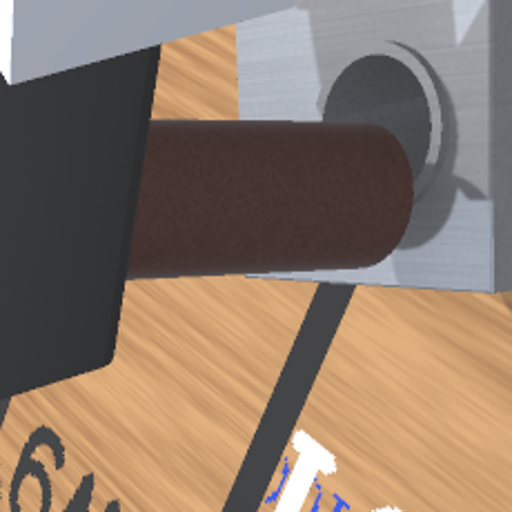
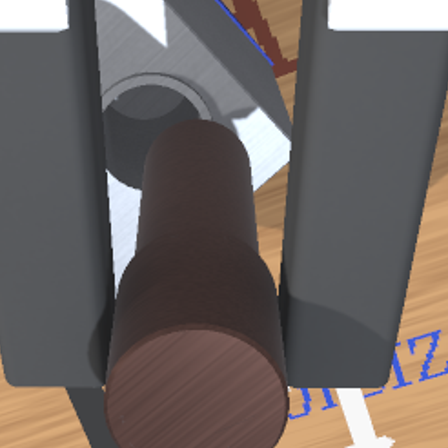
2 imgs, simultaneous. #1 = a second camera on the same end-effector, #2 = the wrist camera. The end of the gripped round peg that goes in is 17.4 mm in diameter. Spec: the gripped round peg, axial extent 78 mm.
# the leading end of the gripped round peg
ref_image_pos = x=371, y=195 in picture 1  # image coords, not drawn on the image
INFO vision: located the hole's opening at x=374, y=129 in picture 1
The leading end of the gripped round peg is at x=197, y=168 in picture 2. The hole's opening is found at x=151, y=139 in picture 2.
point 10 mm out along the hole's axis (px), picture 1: x=313, y=135
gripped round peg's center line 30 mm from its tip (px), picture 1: x=169, y=199
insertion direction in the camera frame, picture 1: [0.87, -0.17, 0.47]
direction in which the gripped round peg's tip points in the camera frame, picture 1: [0.88, -0.09, 0.46]
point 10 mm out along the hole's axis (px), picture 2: x=153, y=162
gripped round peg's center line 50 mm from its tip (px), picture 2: x=196, y=302
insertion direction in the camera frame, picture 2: [-0.06, -0.62, 0.78]
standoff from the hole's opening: 3.8 mm
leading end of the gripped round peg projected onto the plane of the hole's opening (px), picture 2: x=195, y=159
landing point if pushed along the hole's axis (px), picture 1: x=394, y=192
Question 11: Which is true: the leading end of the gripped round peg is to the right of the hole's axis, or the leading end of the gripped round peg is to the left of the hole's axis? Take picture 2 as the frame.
right
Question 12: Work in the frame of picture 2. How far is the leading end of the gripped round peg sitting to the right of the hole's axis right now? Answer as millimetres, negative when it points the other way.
6.9
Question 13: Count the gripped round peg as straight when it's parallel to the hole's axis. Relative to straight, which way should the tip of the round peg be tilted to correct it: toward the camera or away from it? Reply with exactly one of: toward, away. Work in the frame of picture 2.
toward
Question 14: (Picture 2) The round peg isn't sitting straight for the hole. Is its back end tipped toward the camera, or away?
Toward
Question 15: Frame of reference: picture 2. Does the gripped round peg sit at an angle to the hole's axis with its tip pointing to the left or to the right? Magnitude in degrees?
right, 4°
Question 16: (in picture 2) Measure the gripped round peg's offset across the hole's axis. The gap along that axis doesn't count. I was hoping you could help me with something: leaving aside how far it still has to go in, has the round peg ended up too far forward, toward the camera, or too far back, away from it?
back
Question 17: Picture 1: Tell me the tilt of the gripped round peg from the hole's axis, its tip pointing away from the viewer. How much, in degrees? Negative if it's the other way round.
-1
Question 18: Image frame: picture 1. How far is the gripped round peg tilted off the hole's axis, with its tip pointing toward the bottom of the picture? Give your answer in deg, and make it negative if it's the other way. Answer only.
5
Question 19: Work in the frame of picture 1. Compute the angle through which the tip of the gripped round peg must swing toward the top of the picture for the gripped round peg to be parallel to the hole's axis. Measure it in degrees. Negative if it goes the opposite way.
5
